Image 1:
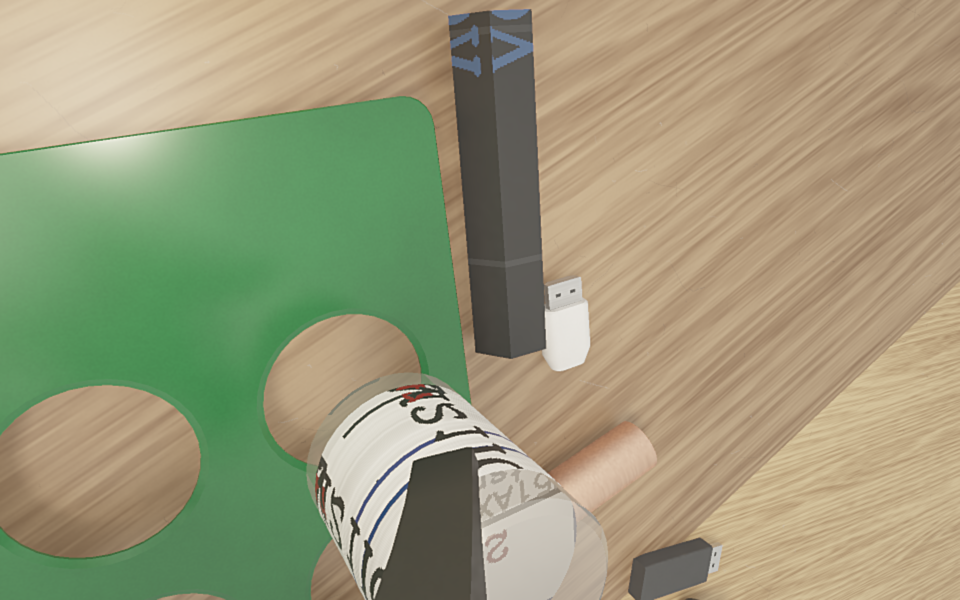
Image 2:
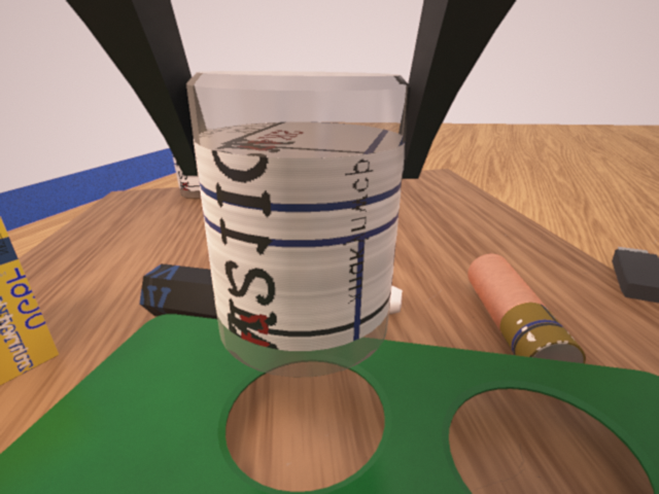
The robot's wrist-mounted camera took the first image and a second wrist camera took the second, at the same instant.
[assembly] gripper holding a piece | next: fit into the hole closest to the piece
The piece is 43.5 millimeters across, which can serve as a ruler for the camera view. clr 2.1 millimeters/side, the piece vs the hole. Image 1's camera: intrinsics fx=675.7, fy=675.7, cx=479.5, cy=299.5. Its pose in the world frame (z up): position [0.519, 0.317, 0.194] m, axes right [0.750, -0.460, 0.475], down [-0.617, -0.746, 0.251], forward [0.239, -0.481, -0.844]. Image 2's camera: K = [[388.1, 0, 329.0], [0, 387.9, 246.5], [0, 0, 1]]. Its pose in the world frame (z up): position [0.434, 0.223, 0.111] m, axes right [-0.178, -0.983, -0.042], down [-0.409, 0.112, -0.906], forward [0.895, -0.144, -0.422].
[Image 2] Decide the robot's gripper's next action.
Swing the piece's back end 3° to the left, pivoting on its leading end. Move the piece 2.0 mm to the left. Then push it straight in.
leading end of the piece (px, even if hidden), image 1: (390, 449)
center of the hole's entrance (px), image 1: (348, 393)
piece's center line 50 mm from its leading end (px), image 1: (489, 575)
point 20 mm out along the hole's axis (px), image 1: (371, 421)
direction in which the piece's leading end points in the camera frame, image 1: [-0.49, -0.30, 0.82]
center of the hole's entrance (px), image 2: (305, 411)
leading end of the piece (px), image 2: (304, 323)
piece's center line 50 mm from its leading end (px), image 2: (301, 128)
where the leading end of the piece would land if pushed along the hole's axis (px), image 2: (312, 412)
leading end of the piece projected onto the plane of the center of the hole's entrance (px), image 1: (349, 400)
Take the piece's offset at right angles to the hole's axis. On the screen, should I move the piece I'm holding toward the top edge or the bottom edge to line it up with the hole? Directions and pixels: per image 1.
top
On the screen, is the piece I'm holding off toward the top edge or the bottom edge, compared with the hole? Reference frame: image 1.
bottom
